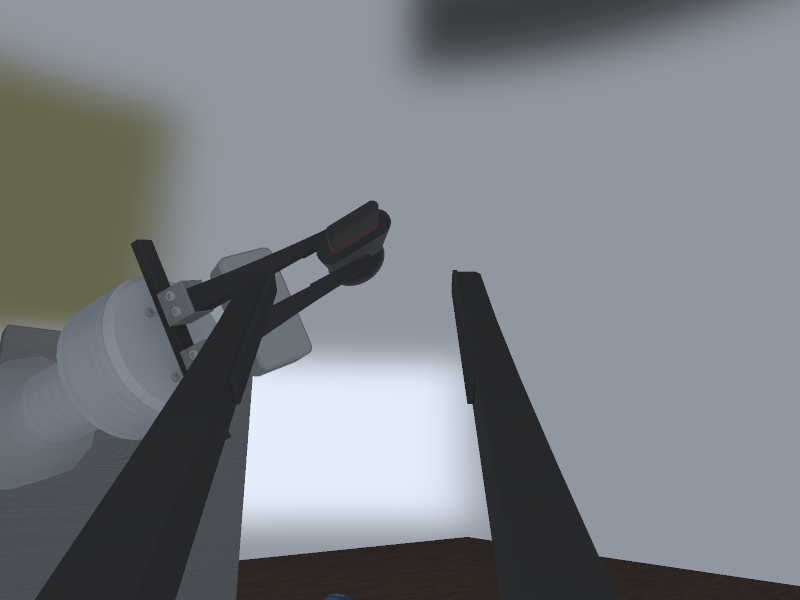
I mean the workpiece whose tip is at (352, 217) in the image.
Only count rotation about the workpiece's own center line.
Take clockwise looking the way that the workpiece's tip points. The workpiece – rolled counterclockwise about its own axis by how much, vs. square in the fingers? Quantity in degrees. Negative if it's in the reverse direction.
-9.4

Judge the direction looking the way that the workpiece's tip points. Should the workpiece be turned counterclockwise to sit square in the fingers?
yes

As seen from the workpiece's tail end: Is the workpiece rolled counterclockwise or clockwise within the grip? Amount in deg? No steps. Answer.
clockwise, 9.4°
